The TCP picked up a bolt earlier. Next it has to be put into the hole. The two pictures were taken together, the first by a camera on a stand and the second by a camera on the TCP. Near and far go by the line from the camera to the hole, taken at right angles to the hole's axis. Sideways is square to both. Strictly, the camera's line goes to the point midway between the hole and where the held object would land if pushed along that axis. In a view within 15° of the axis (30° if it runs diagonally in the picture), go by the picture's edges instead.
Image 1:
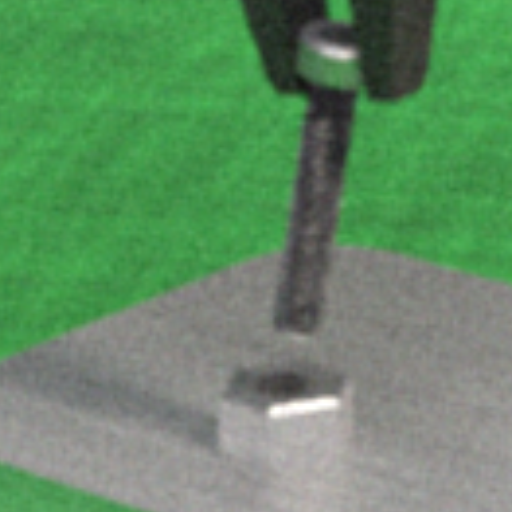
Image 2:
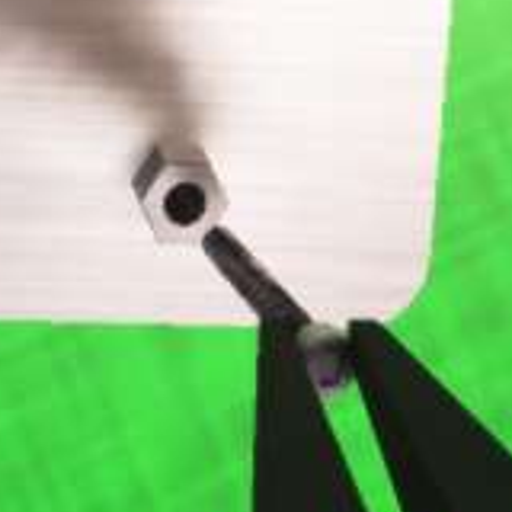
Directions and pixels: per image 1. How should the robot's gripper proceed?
Swing the bolt's tail end 9° to the left and 7° away from the viewer, pivoting on its tip. Shift the bolt 0.1 cm to the left and 0.3 cm away from the viewer. Then guide it straight in.
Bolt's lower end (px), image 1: [295, 329]
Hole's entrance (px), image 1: [285, 384]
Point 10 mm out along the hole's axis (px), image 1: [282, 285]
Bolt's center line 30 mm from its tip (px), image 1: [342, 35]
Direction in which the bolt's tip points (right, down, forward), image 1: [-0.12, 0.78, 0.62]
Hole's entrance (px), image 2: [184, 204]
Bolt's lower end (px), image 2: [216, 241]
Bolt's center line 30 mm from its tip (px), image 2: [330, 370]
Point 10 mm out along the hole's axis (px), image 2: [201, 240]
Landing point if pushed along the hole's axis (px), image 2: [205, 216]
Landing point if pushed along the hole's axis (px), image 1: [297, 396]
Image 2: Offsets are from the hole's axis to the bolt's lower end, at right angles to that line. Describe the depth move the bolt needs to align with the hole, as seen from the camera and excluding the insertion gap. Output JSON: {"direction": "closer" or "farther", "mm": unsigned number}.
{"direction": "closer", "mm": 3}
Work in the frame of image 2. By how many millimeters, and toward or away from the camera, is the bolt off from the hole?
3 mm away from the camera.
